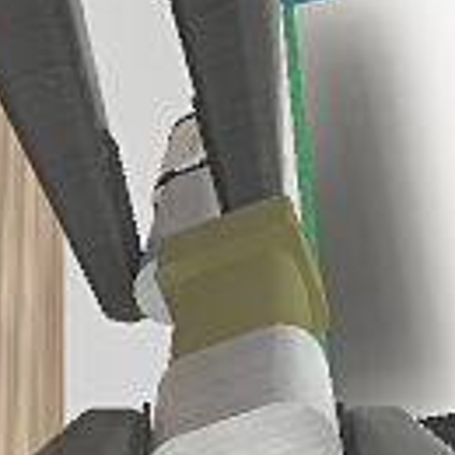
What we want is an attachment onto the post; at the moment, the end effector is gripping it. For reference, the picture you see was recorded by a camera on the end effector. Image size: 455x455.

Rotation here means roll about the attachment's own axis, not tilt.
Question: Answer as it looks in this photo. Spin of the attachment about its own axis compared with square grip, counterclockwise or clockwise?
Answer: Counterclockwise

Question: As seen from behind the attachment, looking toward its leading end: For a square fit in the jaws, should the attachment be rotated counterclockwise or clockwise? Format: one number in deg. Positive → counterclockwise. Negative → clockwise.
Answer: -20

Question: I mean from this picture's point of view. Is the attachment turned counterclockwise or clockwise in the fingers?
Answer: Counterclockwise
